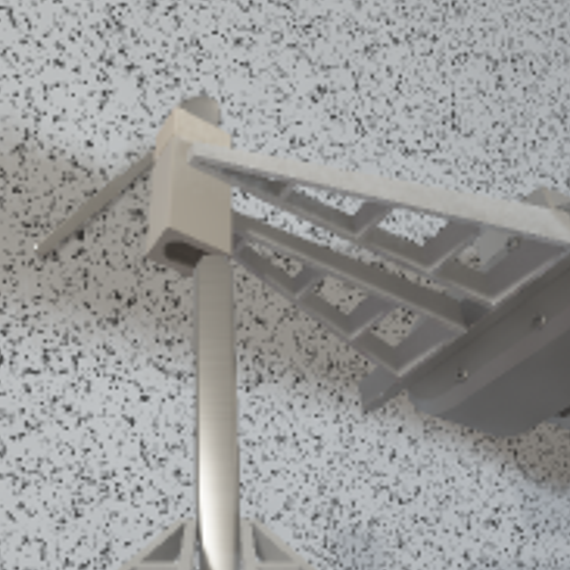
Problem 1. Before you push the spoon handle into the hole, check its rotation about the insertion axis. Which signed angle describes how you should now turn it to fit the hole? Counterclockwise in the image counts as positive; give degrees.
-30°
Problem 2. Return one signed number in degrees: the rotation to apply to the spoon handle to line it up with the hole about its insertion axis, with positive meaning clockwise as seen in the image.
30
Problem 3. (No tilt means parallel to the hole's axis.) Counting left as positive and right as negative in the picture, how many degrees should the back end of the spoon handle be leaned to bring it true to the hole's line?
2°
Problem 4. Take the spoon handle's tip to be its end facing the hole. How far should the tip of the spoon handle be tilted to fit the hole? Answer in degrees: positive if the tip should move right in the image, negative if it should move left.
+2°
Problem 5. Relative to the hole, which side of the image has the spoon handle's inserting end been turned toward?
Left
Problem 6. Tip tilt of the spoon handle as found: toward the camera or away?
As found, the tip is tilted 8° toward the camera.
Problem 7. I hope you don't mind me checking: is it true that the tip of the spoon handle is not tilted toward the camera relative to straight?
No
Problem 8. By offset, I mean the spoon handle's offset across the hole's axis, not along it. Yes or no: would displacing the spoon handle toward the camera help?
No
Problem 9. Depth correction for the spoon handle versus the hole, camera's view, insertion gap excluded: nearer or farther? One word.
farther
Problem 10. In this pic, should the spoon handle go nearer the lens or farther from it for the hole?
Farther
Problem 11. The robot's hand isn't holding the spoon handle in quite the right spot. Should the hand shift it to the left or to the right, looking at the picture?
It should shift it to the left.
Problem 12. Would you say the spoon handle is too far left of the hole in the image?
No
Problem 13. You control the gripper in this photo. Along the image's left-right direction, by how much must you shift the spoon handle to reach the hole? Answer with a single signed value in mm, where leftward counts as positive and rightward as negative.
+6.1 mm
